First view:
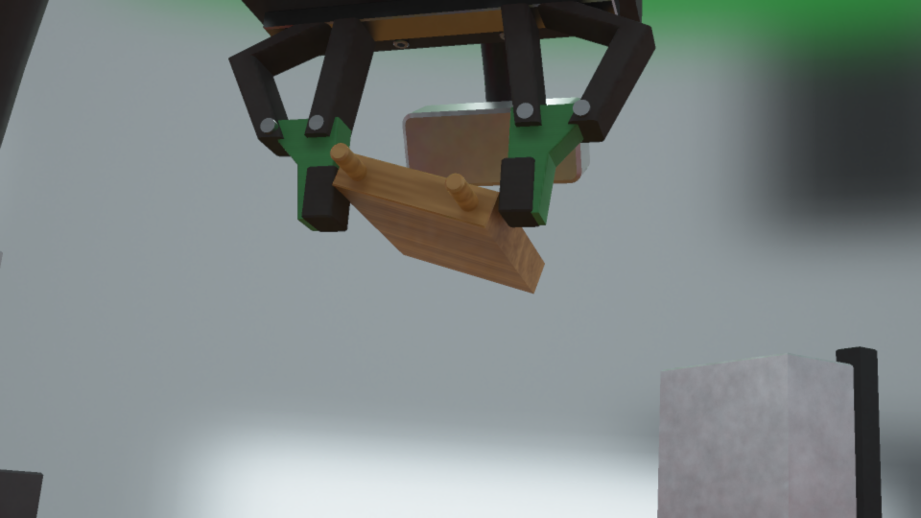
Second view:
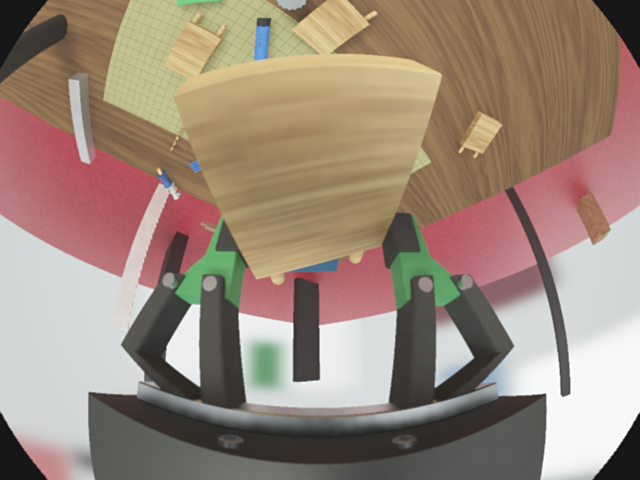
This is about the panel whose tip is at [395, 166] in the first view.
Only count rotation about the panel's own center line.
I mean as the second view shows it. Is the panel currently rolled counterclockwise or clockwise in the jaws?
counterclockwise

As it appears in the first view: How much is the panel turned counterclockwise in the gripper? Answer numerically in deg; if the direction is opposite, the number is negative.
-17

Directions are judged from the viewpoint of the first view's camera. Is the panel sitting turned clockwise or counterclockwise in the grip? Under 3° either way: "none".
clockwise
